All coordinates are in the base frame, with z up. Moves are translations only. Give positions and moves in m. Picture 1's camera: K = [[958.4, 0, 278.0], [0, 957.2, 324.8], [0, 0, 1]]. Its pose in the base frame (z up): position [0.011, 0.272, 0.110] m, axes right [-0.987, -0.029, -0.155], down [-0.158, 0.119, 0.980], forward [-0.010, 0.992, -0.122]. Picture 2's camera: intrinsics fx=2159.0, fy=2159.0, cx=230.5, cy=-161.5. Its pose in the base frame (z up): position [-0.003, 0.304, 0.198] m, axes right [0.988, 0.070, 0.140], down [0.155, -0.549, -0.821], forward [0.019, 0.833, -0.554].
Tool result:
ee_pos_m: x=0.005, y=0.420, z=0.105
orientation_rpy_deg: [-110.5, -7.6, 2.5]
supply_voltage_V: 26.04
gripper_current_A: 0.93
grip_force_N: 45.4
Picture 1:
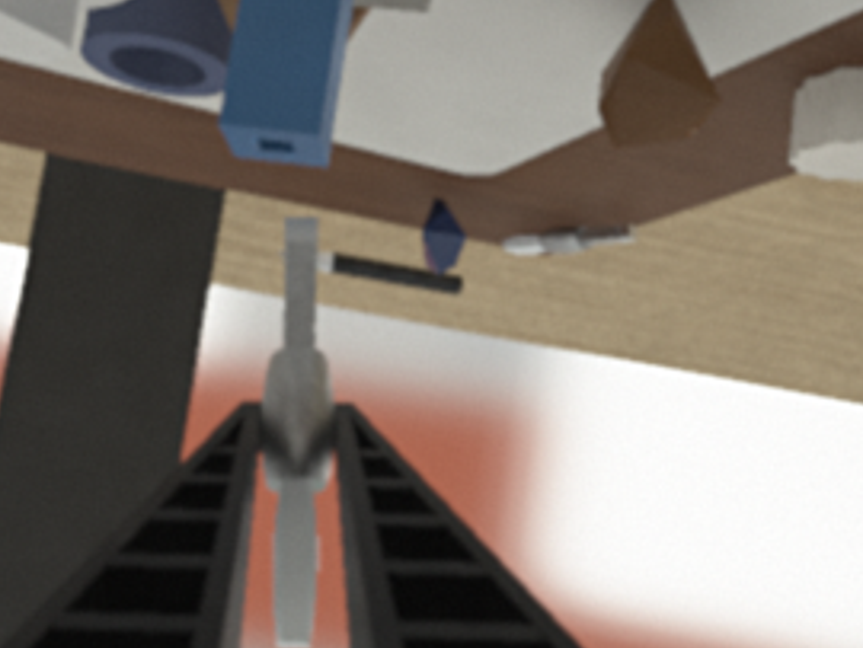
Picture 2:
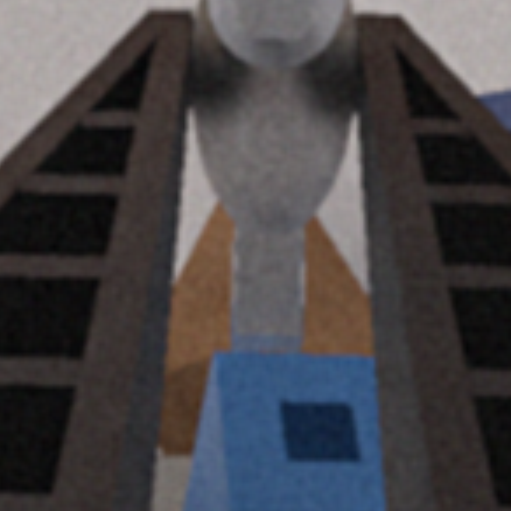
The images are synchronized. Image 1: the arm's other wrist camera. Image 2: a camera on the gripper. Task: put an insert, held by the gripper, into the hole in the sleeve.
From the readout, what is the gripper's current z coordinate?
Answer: 0.105 m
